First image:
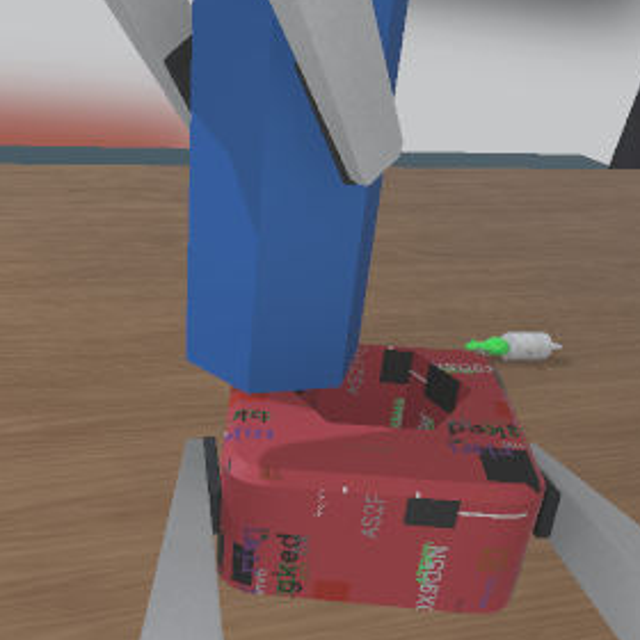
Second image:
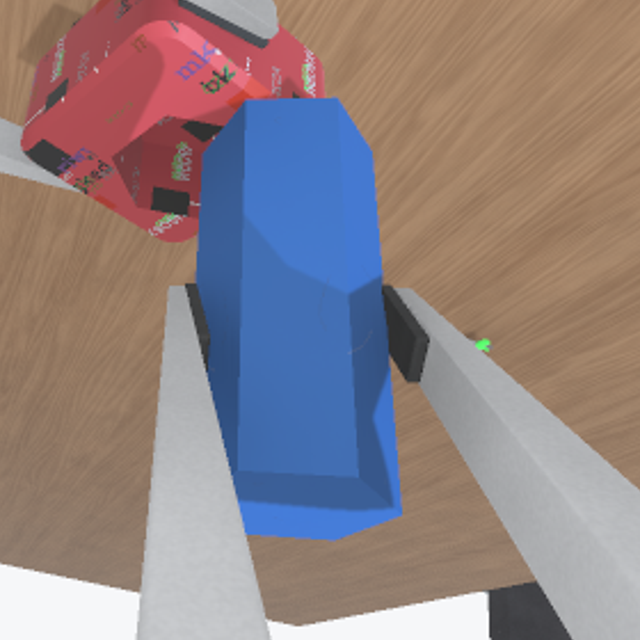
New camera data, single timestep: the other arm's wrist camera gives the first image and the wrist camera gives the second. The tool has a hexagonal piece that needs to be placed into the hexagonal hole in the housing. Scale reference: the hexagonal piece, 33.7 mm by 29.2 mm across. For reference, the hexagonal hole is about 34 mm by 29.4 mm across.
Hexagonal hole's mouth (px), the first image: (374, 384)
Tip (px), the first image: (272, 354)
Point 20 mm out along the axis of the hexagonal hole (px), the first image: (391, 277)
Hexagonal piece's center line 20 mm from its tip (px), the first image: (281, 251)
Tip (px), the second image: (286, 152)
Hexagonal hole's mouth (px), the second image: (189, 171)
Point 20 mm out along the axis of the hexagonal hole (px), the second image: (184, 247)
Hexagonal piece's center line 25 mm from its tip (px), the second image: (287, 251)
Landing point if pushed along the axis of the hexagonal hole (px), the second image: (286, 151)
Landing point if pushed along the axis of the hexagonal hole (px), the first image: (272, 354)
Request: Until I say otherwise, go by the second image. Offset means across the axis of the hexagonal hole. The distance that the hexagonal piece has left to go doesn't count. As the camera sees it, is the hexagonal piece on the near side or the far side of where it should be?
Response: the near side
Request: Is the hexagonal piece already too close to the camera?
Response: Yes
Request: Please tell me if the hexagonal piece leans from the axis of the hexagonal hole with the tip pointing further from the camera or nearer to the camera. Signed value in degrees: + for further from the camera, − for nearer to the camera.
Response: 0
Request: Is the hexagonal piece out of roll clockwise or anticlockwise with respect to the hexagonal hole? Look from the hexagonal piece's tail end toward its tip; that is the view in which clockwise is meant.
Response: Anticlockwise
